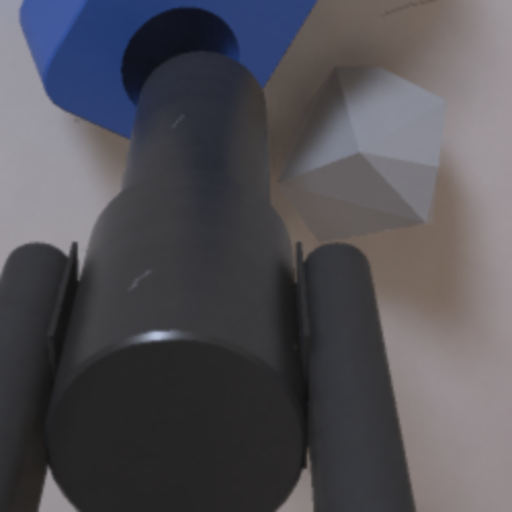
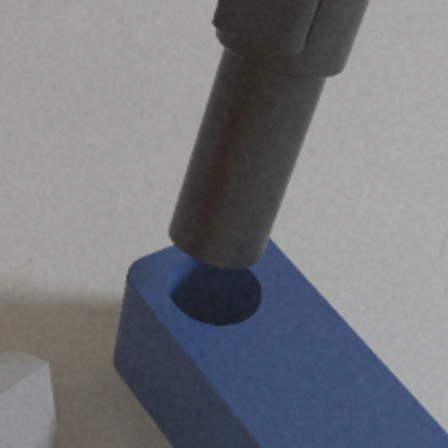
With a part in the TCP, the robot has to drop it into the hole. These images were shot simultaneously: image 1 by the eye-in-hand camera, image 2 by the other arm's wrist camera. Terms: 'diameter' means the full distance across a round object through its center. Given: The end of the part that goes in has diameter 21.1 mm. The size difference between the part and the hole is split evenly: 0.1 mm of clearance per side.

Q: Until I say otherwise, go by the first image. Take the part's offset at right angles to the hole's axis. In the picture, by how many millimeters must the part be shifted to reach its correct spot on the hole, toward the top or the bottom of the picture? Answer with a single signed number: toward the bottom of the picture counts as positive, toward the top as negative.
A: -3 mm
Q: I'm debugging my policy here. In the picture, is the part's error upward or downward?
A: Downward
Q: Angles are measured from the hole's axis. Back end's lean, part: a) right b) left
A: b
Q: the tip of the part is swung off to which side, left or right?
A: right
